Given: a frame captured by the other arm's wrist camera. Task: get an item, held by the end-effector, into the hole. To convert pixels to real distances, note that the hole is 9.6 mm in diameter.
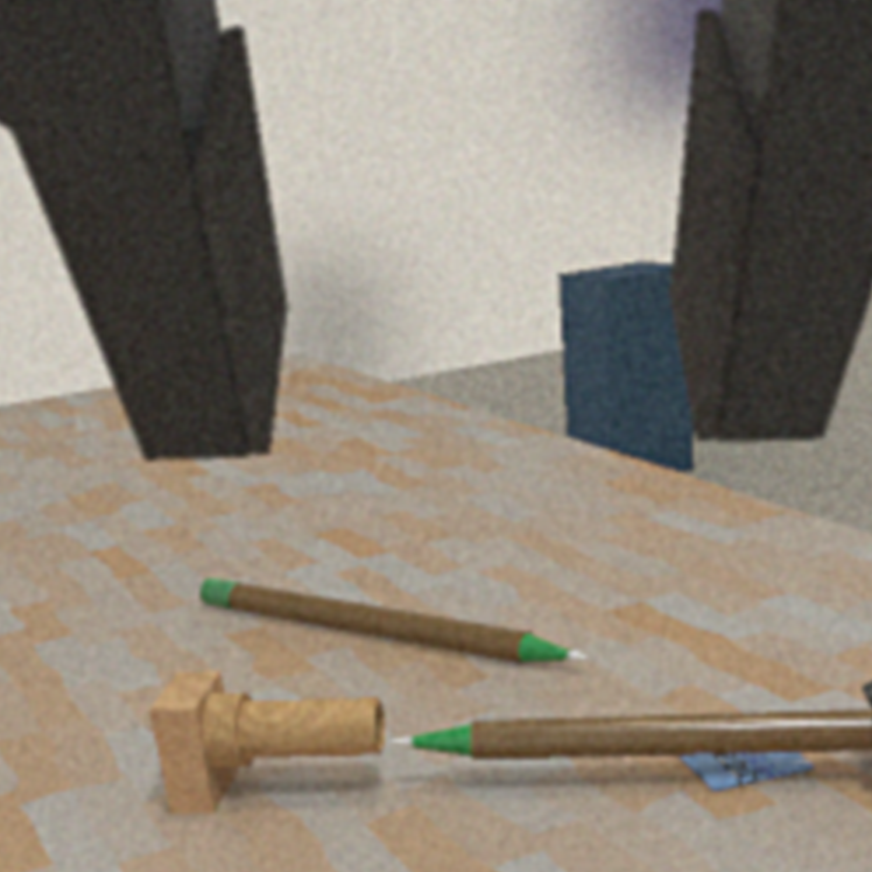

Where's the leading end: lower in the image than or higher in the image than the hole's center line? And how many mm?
3.8 mm lower

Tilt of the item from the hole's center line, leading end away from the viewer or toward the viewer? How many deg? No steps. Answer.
0°

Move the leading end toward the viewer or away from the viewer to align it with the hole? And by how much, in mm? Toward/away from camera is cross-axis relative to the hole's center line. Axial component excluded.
Unclear from this view: somewhere between 7.0 mm toward and 9.0 mm away. A closer look or another angle would help.
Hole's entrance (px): (380, 726)
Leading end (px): (391, 742)
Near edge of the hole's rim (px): (375, 726)
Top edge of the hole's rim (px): (379, 704)
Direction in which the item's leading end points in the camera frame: [-0.99, 0.03, 0.13]
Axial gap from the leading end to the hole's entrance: 2.0 mm
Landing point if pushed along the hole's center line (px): (382, 742)
